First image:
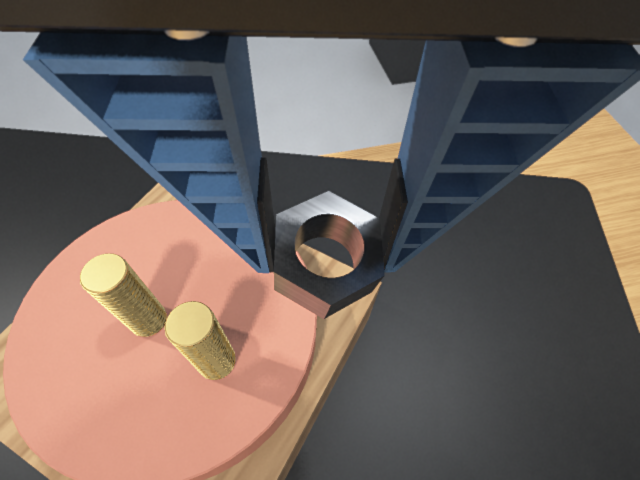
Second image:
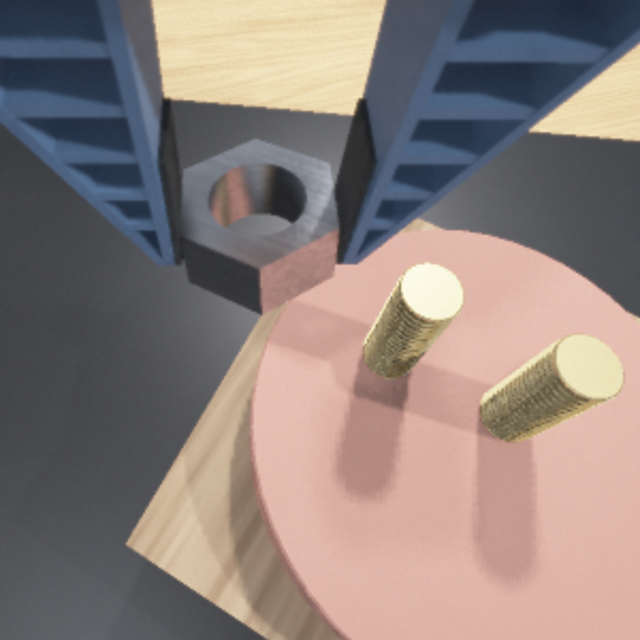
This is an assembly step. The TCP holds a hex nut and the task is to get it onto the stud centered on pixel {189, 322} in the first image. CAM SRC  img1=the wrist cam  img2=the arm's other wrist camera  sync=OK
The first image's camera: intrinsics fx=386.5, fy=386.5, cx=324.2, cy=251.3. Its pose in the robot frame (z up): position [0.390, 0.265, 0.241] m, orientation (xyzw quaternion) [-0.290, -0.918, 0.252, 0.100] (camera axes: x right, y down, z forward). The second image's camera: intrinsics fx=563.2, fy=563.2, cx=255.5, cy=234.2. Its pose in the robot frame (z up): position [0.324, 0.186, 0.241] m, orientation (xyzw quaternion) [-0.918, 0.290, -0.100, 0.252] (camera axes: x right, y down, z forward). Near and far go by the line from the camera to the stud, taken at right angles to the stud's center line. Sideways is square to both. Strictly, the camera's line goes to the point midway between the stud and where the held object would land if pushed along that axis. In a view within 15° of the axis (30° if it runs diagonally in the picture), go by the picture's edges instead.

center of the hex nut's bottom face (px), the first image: (323, 265)
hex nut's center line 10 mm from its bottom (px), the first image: (327, 250)
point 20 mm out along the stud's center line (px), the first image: (170, 296)
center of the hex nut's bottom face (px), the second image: (260, 247)
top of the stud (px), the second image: (432, 290)
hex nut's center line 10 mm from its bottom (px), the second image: (258, 211)
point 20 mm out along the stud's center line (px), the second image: (461, 248)
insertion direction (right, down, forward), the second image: [-0.04, 0.52, 0.85]
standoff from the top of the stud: 28.8 mm
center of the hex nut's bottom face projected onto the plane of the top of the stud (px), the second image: (254, 310)
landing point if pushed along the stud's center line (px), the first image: (320, 307)
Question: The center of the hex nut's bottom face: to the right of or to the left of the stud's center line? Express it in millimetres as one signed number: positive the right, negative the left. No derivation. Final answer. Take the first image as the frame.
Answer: 41.4
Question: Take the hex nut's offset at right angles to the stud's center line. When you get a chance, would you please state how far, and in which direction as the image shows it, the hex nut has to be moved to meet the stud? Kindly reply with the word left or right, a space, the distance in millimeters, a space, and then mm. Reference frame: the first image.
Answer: left 41.4 mm
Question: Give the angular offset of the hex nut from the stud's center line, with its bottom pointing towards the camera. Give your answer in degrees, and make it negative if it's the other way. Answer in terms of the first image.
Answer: -9
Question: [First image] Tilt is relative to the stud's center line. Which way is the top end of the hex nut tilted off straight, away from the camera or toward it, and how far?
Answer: Toward the camera, 9 degrees
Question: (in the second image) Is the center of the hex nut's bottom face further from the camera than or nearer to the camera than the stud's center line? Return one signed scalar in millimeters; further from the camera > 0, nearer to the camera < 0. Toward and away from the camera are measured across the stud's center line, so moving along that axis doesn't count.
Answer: -22.7
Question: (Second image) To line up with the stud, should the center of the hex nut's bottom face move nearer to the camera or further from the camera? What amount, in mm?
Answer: further, 22.7 mm
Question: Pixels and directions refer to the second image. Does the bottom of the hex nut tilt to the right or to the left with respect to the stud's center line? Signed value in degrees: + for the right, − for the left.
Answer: 7
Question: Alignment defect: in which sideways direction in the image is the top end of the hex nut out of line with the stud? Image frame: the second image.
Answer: Left
